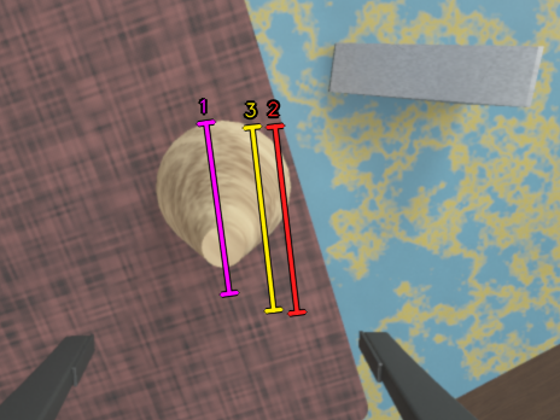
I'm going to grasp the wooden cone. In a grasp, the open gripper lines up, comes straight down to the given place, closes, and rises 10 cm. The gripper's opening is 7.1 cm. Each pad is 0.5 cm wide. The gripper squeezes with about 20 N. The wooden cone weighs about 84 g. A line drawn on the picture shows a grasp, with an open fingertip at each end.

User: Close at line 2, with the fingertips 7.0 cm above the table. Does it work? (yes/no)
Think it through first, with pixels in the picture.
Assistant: Open fingertips: (275, 126) and (297, 312)
Way in: clear.
Between the pads: nothing. They close 0.8 cm to the side of it.
Answer: no
